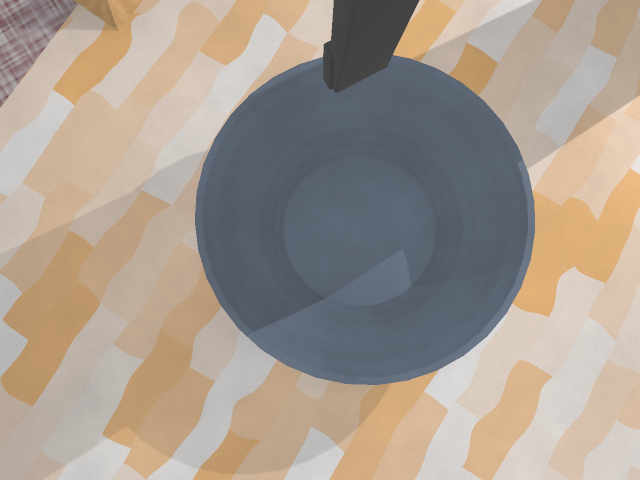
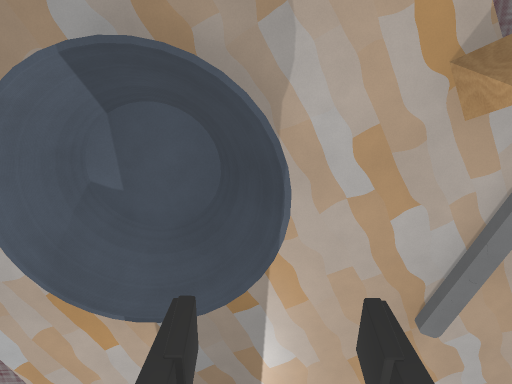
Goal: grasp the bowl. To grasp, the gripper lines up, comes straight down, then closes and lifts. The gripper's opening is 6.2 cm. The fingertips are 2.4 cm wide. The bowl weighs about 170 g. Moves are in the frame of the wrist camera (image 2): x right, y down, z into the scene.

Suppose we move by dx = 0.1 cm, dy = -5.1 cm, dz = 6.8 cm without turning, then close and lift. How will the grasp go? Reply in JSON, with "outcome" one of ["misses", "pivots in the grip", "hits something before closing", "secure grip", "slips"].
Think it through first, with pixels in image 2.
Open fingertips: [217, 189] and [331, 191]
Their height above the table: 4.4 cm
Way in: clear.
The fingers overlap it by 0.8 cm from their tips.
Width at the pads: 1.0 cm
Once gripped, the pads press on it about 20° from head-on.
Weight: about 170 g
Center of mass: [147, 179], 8.0 cm horizontally from the middle of where it's gripped
That's more twist than the pads can resist.
Answer: {"outcome": "pivots in the grip"}

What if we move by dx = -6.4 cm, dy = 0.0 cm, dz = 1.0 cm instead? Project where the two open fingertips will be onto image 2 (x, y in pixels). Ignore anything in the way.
[43, 314] and [196, 316]

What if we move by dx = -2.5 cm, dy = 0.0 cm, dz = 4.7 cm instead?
[159, 292] and [285, 294]

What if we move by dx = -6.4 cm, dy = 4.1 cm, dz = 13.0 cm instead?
[131, 323] and [220, 324]

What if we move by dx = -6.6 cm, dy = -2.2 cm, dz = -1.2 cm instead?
[4, 271] and [180, 273]

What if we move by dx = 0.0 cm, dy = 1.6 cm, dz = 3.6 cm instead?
[208, 333] and [340, 335]

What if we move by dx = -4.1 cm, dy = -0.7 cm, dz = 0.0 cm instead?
[91, 304] and [253, 306]

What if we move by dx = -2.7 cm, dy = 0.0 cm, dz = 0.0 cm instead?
[127, 322] and [289, 324]

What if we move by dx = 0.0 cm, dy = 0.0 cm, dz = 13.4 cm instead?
[223, 262] and [311, 263]
